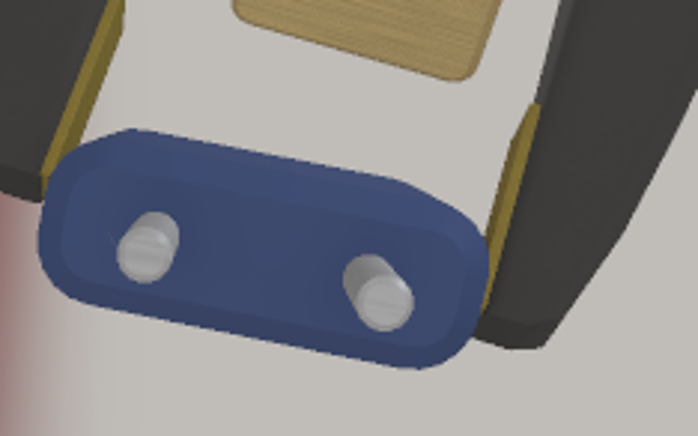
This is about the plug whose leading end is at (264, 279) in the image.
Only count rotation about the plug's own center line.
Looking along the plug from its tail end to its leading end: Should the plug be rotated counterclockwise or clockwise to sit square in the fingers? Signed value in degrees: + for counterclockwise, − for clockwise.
5
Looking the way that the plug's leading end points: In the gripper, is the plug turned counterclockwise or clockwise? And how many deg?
Clockwise, 5 deg
